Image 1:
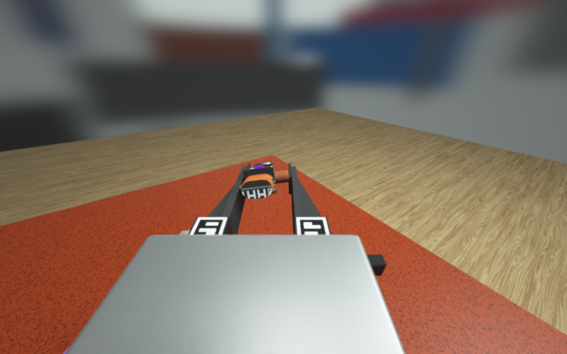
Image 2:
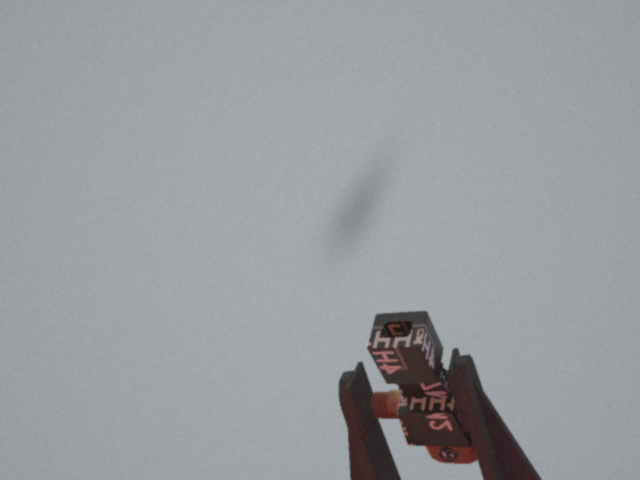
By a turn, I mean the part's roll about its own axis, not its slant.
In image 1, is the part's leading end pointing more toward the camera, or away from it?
away
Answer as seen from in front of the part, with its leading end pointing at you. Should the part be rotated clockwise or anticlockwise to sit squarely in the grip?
anticlockwise
